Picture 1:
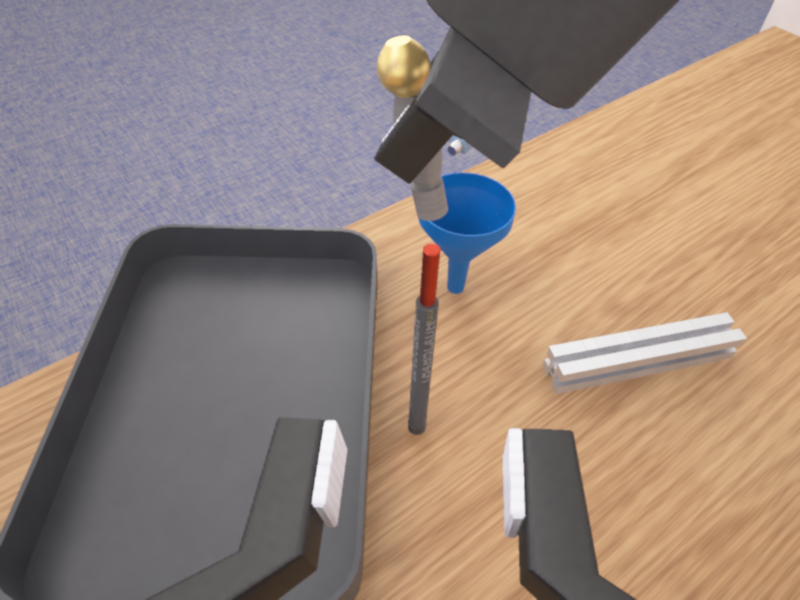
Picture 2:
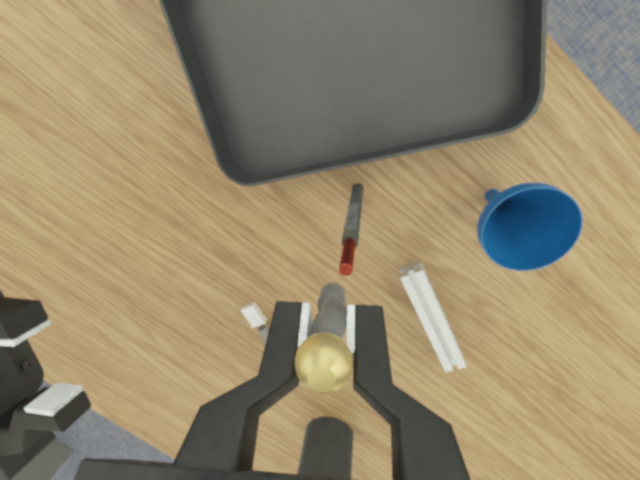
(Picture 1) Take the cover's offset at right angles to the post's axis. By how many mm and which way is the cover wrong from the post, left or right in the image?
1 mm left
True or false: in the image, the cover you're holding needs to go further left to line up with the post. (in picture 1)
False
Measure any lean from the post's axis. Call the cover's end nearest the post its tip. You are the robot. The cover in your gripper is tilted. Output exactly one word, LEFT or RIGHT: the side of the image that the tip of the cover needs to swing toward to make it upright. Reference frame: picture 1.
LEFT
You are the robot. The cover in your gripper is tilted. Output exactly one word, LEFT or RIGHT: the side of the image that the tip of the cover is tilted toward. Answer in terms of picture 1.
RIGHT
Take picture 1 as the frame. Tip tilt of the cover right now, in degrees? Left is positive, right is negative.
-13°
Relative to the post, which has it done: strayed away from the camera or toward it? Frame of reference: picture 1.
toward
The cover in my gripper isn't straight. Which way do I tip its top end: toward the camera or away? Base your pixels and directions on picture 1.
Toward the camera.
